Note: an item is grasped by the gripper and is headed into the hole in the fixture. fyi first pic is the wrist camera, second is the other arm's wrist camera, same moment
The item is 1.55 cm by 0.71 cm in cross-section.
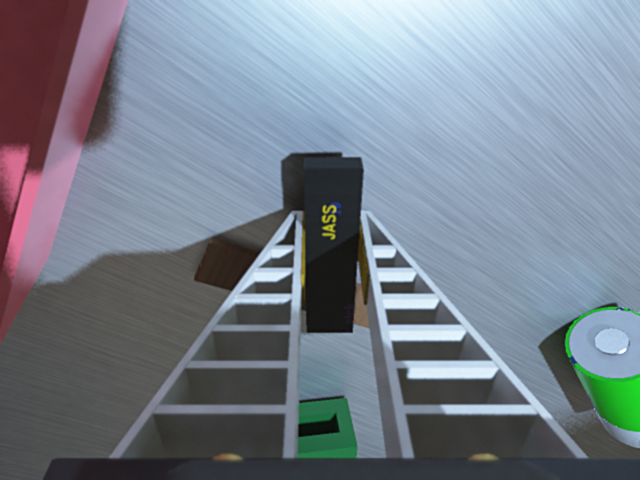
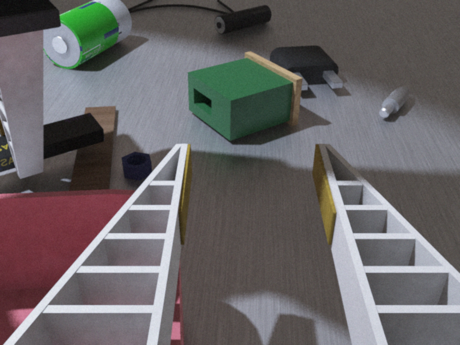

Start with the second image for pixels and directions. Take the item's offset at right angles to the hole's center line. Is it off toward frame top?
Yes

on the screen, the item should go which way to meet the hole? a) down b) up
a

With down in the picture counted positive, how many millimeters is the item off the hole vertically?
-2.2 mm

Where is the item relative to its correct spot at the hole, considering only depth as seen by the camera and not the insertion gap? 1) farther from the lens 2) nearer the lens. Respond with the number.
1

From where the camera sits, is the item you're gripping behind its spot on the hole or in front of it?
Behind

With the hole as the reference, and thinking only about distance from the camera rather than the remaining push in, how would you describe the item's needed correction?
Closer to the camera
